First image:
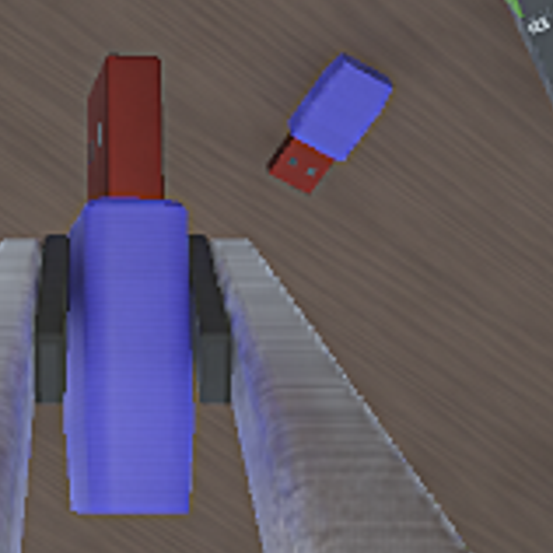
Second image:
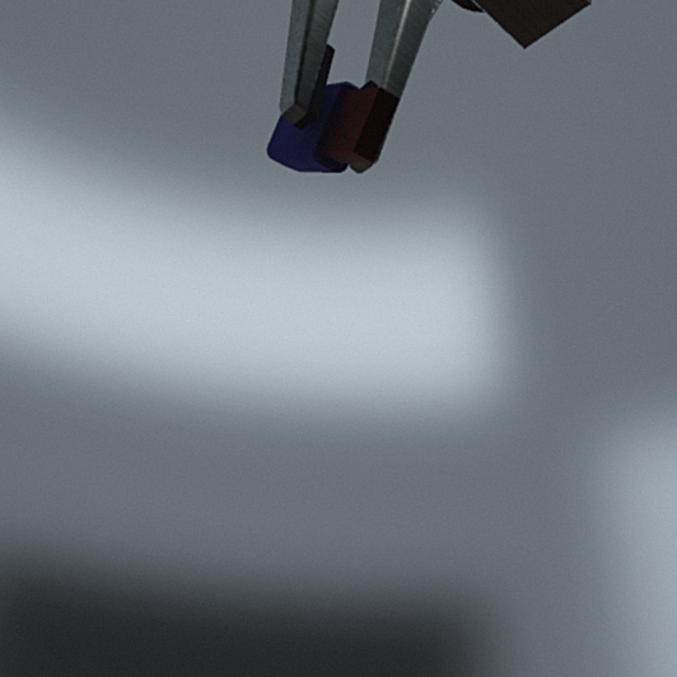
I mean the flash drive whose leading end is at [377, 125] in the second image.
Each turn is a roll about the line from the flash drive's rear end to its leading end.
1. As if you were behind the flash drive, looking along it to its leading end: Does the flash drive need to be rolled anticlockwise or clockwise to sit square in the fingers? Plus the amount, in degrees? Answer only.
anticlockwise, 8°
